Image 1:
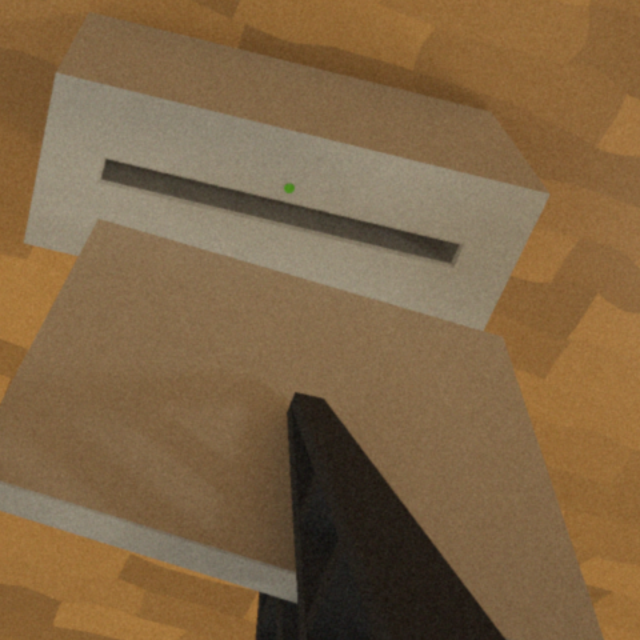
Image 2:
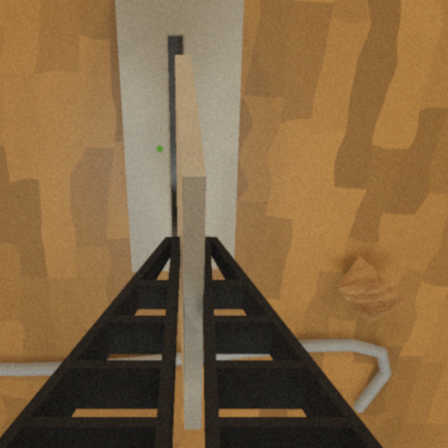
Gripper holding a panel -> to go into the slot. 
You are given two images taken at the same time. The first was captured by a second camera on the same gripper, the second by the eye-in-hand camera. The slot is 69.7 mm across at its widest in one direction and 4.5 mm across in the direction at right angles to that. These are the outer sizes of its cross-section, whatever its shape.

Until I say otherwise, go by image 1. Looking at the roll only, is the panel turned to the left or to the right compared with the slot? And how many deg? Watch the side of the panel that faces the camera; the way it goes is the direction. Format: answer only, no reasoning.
0.0°
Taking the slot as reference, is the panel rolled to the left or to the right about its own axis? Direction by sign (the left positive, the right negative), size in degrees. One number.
0.0
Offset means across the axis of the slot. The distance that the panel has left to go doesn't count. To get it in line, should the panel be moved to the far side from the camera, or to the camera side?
To the camera side, 1 mm.
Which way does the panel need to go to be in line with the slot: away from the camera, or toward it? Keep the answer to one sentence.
It needs to go toward the camera.
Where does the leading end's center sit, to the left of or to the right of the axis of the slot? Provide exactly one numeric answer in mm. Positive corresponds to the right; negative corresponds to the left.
+1
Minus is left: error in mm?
1 mm
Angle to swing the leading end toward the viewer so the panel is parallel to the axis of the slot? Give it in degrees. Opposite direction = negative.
+3.3
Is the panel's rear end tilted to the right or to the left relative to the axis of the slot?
Left
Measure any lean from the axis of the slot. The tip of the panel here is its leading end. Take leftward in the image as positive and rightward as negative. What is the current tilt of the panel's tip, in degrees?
-4.9°
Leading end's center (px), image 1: [294, 286]
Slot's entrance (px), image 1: [280, 213]
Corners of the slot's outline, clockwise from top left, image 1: [104, 159], [460, 245], [451, 265], [100, 180]
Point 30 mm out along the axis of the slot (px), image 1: [289, 302]
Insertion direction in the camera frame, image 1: [0.07, -0.44, 0.90]
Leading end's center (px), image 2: [183, 173]
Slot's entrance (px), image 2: [177, 148]
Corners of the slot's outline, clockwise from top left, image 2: [167, 36], [183, 36], [185, 241], [172, 241]
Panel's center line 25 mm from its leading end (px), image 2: [187, 223]
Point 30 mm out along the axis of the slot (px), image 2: [181, 188]
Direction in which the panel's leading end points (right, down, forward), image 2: [-0.05, -0.58, 0.81]
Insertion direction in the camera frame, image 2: [-0.07, -0.49, 0.87]
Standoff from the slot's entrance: 23 mm
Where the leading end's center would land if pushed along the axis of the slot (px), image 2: [179, 143]
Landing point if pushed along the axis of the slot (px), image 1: [286, 218]
